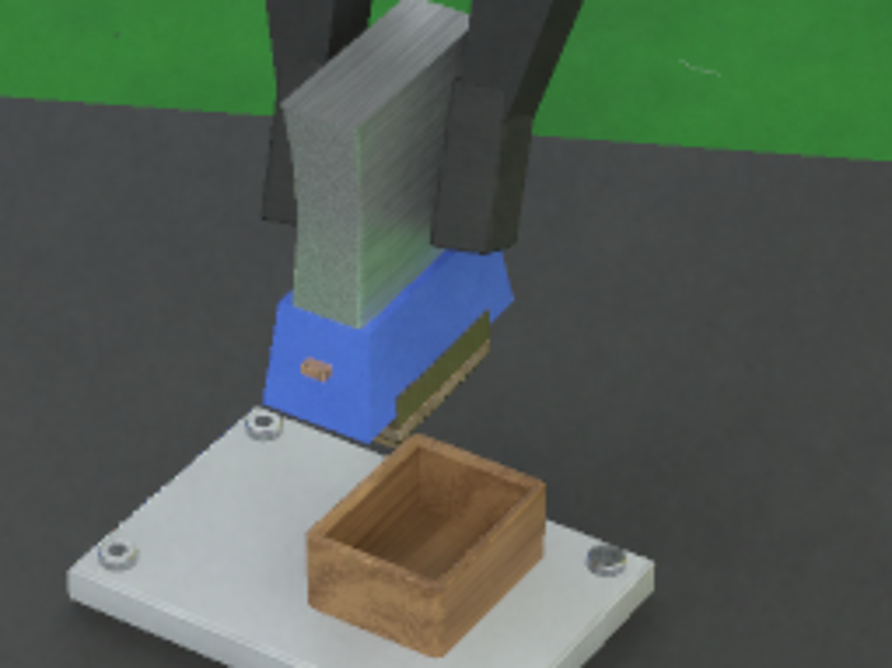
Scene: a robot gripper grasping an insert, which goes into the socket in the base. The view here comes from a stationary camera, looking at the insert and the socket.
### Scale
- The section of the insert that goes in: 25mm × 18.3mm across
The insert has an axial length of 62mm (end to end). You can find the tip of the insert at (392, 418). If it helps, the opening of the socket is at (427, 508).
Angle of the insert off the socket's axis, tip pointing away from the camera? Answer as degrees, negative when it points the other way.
+2
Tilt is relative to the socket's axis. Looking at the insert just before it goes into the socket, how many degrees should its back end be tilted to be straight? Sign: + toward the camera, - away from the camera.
-2°
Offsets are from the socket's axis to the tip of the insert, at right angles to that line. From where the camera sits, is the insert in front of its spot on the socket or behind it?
in front
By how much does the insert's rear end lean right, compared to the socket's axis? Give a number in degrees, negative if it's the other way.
-1
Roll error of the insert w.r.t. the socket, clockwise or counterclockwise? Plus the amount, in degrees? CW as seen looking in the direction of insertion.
0°
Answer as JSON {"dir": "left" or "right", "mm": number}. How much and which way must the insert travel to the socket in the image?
{"dir": "right", "mm": 5.3}
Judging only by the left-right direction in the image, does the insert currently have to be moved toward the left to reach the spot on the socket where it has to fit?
No
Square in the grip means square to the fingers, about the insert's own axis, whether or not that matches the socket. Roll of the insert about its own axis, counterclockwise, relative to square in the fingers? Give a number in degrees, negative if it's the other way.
-17
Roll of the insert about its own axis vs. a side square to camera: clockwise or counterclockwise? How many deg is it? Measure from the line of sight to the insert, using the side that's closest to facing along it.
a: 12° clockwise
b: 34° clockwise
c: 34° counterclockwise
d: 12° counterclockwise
b
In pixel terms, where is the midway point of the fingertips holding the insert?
(389, 233)
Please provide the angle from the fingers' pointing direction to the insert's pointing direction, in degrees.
32
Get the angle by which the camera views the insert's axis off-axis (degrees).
52
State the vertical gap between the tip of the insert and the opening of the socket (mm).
20.1
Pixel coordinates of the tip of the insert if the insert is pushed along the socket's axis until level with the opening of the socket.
(392, 526)
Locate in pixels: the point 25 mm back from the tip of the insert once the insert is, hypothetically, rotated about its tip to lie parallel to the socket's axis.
(392, 277)
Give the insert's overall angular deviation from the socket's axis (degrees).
2
